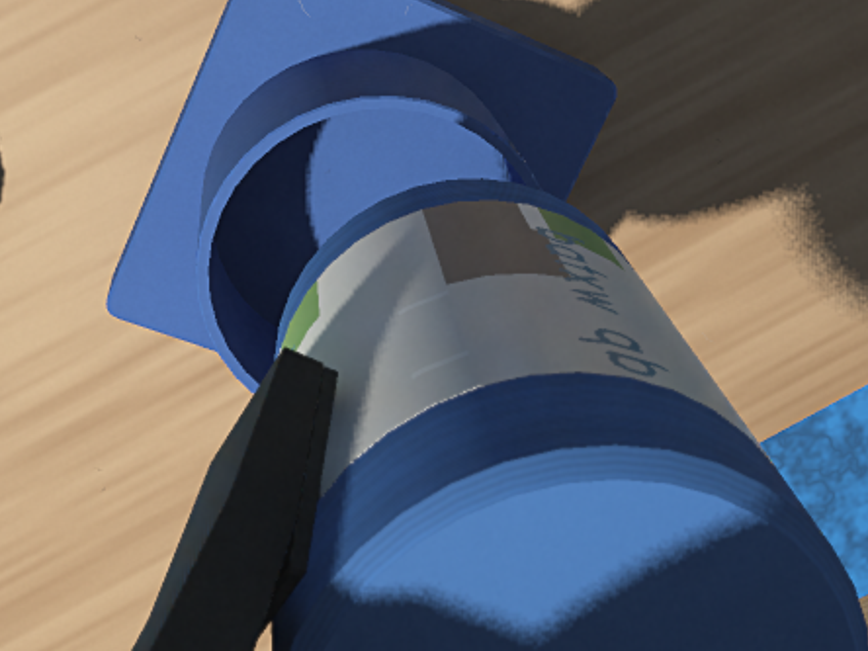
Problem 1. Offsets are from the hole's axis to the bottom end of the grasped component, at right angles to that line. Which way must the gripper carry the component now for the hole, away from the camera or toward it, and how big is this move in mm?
Away from the camera, 1.6 mm.
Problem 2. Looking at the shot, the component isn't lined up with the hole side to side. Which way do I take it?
Left
